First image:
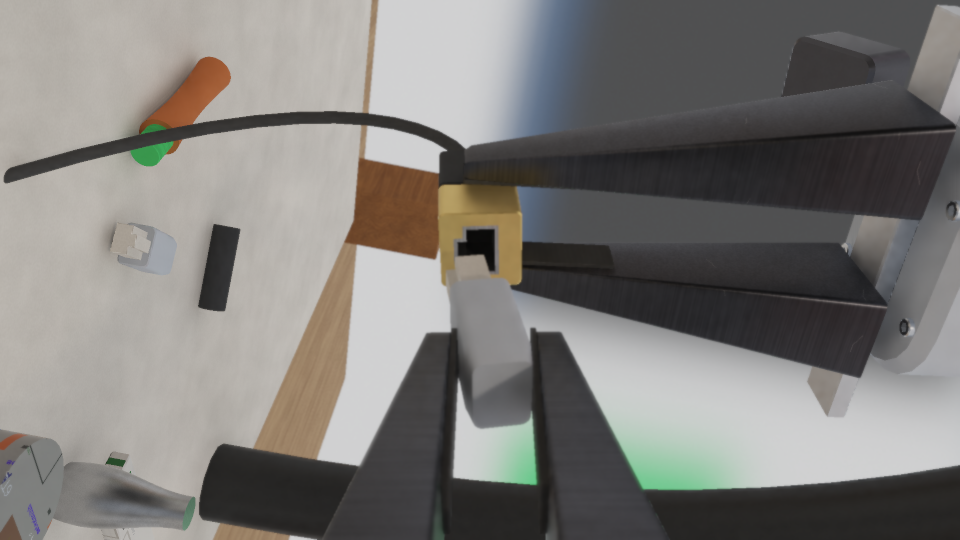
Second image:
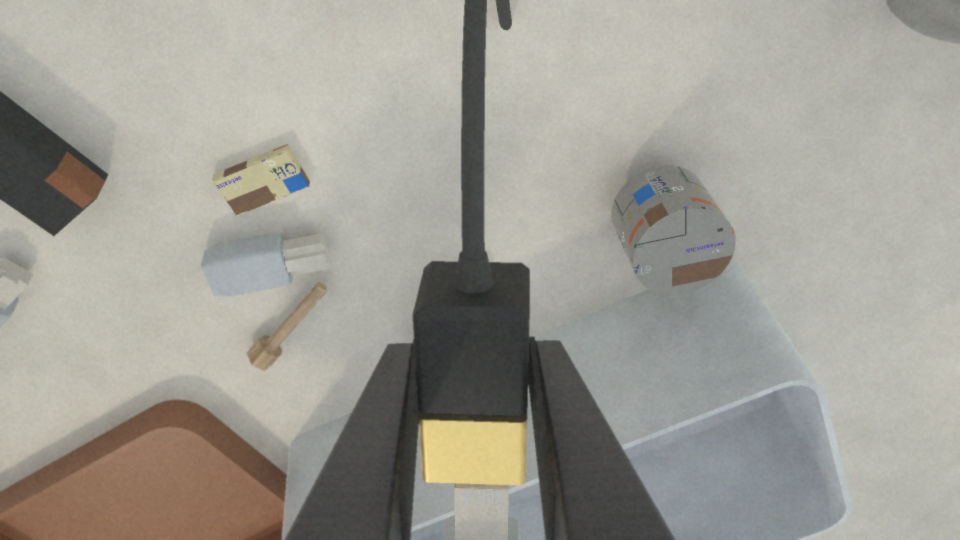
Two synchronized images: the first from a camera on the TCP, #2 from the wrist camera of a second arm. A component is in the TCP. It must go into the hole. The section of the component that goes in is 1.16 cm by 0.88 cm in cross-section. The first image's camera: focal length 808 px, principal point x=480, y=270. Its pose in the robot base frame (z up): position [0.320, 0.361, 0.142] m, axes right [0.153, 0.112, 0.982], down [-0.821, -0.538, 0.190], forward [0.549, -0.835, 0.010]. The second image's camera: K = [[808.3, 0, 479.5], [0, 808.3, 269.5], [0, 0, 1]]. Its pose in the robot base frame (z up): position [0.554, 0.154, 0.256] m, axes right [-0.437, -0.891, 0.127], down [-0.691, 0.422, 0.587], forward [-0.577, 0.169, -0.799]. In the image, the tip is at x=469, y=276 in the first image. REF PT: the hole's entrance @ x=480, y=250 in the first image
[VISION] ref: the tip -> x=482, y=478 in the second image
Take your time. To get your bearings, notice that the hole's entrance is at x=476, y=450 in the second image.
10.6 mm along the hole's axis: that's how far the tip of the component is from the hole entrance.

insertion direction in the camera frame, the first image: [-0.04, -0.52, 0.86]
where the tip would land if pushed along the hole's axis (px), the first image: x=468, y=254
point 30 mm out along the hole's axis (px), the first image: x=486, y=320
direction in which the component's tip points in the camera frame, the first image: [-0.15, -0.50, 0.85]

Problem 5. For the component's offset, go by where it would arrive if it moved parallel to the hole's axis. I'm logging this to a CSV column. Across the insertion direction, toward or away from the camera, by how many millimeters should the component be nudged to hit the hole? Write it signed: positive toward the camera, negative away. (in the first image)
0.8

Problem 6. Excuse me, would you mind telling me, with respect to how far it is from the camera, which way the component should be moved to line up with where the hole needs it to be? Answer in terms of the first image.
Nearer the camera
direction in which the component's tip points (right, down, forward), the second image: [0.00, -0.92, -0.38]
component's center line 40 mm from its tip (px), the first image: x=499, y=384

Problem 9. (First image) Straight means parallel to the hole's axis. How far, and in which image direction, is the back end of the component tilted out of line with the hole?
7° to the right

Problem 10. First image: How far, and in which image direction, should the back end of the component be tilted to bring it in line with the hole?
7° to the left
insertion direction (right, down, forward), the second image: [-0.01, -0.87, -0.48]
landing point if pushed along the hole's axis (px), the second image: x=481, y=440
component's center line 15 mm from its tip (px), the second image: x=481, y=533

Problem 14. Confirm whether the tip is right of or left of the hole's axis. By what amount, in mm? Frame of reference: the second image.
right, 1.1 mm

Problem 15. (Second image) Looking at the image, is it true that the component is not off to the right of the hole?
No
